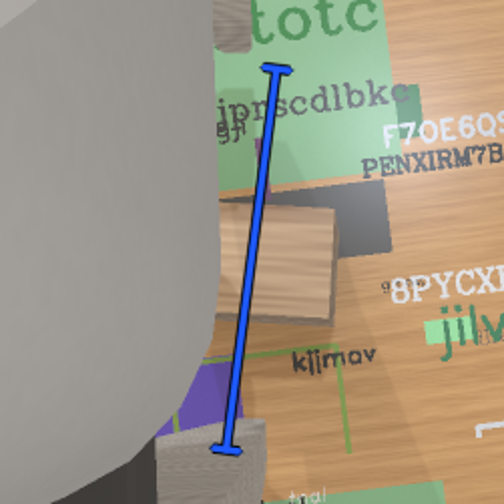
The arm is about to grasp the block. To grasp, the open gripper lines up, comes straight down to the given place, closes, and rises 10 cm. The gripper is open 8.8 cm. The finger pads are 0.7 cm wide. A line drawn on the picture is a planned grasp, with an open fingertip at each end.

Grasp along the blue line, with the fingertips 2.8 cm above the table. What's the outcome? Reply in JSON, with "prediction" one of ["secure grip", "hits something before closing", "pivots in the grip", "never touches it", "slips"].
{"prediction": "secure grip"}
